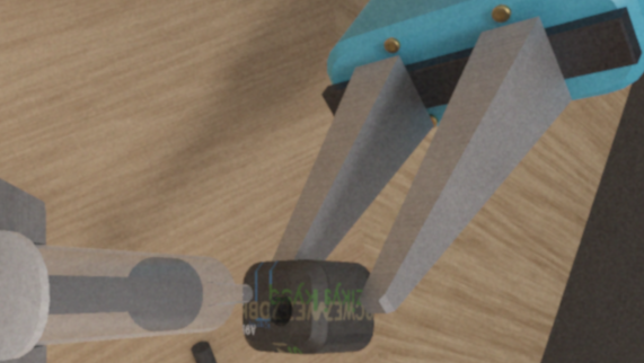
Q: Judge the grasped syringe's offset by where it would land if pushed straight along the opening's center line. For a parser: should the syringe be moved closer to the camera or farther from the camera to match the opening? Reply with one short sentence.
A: It should be moved closer to the camera.
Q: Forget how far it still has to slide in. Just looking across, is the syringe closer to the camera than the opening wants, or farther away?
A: farther away
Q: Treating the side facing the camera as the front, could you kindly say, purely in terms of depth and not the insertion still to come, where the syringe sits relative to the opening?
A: Behind it
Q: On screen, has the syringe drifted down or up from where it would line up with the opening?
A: Up
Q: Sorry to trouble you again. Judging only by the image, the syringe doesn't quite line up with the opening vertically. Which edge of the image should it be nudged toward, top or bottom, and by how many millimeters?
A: Bottom, 4 mm
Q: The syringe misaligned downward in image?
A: No
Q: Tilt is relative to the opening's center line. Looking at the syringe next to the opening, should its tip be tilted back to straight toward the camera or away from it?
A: Its tip should be tilted back toward the camera.
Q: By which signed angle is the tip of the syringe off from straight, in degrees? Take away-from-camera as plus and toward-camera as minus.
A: +15.7°
